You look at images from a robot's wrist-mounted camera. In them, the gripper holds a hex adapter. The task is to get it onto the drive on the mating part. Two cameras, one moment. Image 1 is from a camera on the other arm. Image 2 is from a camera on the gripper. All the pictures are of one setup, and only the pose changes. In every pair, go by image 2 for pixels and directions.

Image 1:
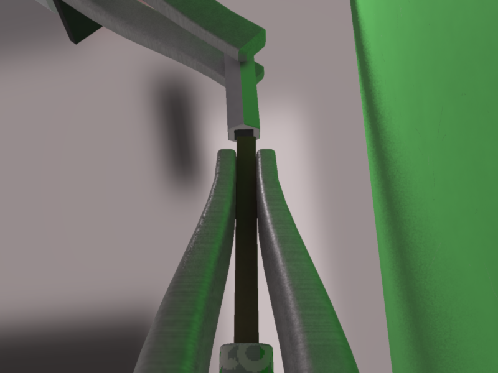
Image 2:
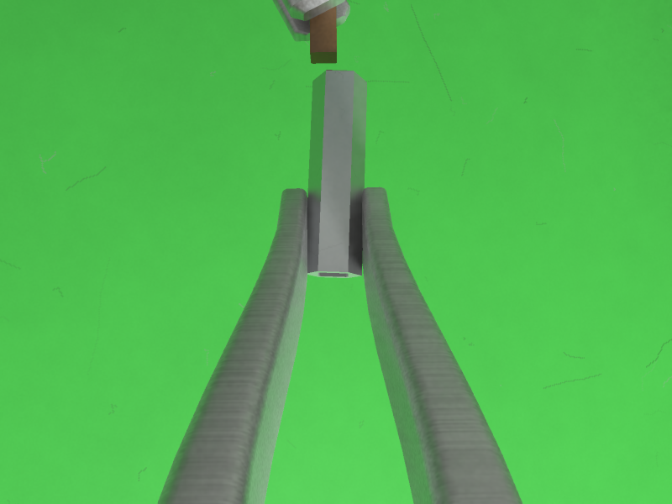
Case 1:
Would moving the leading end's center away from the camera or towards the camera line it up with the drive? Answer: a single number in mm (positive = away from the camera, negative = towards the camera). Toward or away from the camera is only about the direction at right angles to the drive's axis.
1
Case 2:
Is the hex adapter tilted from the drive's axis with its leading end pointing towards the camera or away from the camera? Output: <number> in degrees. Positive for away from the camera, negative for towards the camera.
3
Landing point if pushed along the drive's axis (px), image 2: [339, 56]

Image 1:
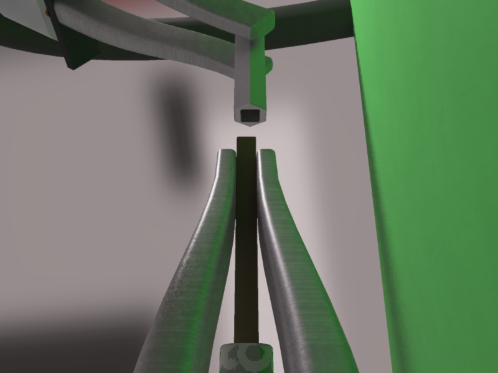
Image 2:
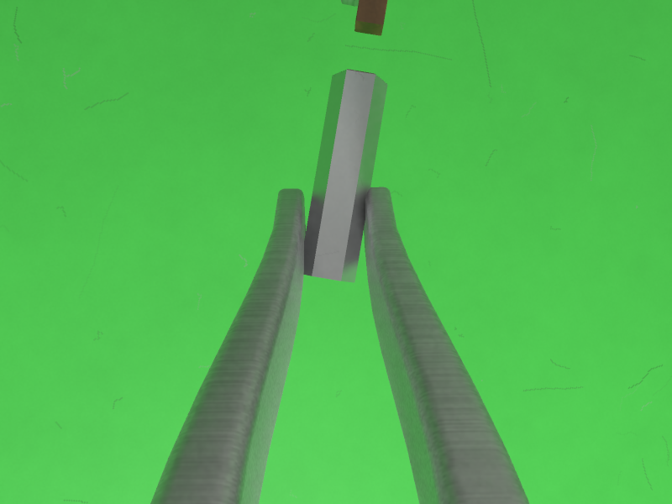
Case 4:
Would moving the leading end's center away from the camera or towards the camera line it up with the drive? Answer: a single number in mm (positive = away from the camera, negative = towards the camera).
-1
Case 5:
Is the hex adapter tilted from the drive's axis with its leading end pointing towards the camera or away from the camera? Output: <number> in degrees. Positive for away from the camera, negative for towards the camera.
0
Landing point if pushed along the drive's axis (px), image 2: [368, 30]
